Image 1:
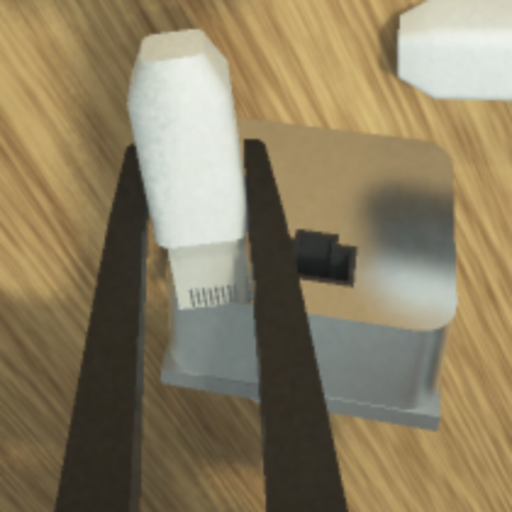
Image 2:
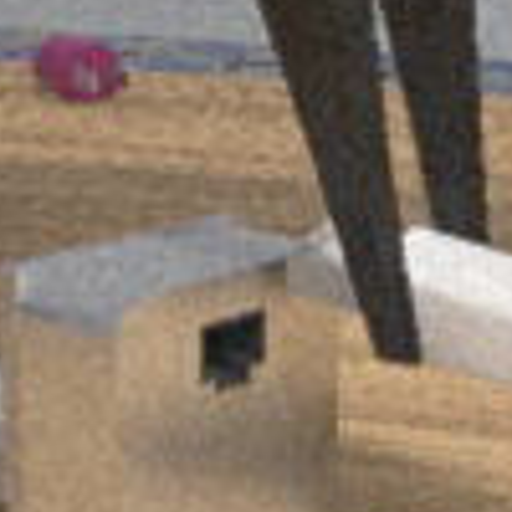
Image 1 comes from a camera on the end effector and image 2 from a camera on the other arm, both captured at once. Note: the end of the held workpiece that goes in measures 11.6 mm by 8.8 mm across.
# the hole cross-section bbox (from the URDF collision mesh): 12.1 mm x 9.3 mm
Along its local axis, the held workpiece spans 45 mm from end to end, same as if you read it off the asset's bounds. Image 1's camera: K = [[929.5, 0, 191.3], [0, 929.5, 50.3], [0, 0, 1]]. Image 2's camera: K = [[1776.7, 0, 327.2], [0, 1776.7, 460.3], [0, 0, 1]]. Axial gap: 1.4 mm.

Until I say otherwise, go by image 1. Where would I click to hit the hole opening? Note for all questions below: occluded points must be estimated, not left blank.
[313, 260]
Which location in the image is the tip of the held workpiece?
[215, 292]
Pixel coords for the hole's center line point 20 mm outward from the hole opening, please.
[321, 173]
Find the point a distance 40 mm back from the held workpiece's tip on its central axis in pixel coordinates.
[177, 76]
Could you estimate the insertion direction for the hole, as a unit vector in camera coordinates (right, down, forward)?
[0.02, 0.82, 0.58]
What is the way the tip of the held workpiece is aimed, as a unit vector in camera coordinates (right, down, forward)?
[0.15, 0.89, 0.44]
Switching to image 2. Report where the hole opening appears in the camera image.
[233, 345]
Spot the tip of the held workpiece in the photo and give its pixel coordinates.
[307, 255]
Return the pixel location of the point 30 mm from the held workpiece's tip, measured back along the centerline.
[483, 312]
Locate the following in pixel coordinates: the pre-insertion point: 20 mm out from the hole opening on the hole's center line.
[336, 376]
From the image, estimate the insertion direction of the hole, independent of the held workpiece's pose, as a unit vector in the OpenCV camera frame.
[-0.76, -0.26, 0.60]
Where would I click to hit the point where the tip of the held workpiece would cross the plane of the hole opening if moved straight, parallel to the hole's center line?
[301, 253]
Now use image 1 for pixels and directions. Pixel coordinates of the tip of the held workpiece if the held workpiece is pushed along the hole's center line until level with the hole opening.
[215, 298]
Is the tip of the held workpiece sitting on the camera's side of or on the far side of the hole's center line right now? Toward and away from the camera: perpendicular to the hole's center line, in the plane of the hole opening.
Camera's side
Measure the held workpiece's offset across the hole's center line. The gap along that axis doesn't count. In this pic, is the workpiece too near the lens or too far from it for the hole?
Too near
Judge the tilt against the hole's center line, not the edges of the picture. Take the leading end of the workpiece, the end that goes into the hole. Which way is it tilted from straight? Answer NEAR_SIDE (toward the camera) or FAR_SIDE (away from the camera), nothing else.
NEAR_SIDE
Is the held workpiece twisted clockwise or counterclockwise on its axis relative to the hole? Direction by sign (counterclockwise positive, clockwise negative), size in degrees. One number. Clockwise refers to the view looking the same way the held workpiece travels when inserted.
12.3
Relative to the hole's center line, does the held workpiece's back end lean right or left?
Left
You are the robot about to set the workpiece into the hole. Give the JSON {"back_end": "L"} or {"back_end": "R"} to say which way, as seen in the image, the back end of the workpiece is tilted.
{"back_end": "L"}
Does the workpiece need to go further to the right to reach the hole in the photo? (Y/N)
Y
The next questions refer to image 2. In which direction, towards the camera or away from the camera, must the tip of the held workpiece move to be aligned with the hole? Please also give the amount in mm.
Towards, 10 mm
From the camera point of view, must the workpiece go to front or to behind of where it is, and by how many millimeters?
To front, 10 mm
